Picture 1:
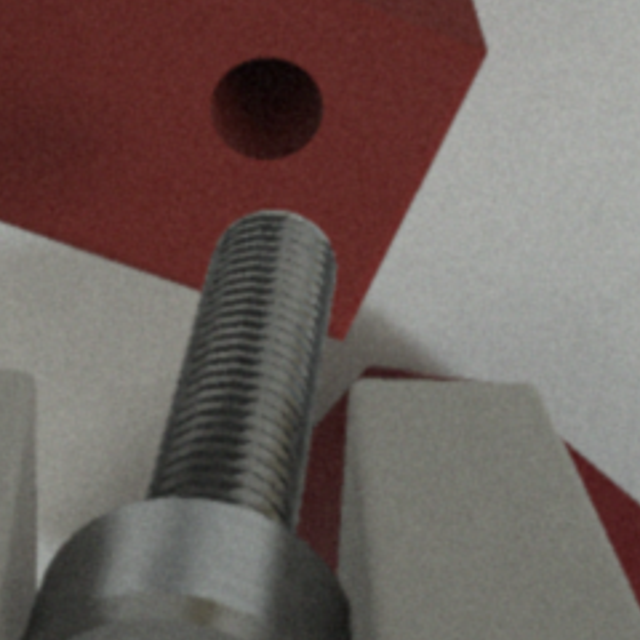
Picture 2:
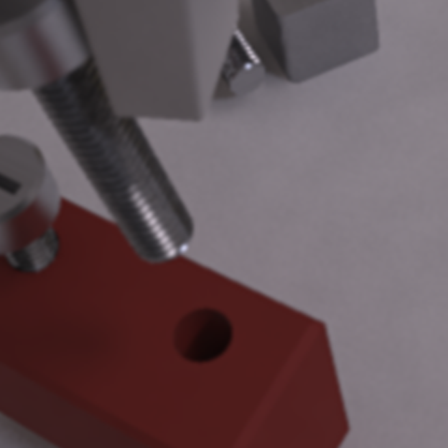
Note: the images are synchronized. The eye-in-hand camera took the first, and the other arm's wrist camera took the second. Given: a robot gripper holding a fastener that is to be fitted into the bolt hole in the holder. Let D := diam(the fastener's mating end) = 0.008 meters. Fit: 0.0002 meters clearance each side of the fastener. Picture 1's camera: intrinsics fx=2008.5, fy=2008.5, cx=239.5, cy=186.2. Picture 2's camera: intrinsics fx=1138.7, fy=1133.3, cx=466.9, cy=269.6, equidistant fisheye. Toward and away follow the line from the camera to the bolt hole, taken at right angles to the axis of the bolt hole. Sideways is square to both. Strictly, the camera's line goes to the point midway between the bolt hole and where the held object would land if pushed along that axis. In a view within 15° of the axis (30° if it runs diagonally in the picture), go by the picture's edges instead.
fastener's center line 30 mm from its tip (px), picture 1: (211, 553)
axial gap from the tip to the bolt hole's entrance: 0.0243 m
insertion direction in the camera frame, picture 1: [-0.01, -0.46, 0.89]
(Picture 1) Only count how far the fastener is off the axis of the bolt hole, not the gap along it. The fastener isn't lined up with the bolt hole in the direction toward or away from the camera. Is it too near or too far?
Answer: Too near
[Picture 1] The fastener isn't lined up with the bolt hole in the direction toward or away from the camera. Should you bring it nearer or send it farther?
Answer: Farther
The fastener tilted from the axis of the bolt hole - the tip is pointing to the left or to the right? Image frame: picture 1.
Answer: right
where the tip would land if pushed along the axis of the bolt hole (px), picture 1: (267, 100)
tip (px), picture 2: (164, 235)
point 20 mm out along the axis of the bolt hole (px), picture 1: (272, 239)
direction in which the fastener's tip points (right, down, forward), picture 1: [0.12, -0.45, 0.89]
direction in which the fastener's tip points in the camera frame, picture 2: [0.12, 0.52, 0.85]
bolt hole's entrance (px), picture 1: (266, 109)
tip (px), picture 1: (274, 262)
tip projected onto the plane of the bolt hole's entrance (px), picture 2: (204, 330)
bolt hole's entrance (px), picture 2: (202, 335)
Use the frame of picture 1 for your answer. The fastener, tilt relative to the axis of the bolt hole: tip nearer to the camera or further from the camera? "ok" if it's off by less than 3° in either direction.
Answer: ok
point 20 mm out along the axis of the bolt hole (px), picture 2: (170, 259)
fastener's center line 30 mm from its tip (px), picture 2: (64, 70)
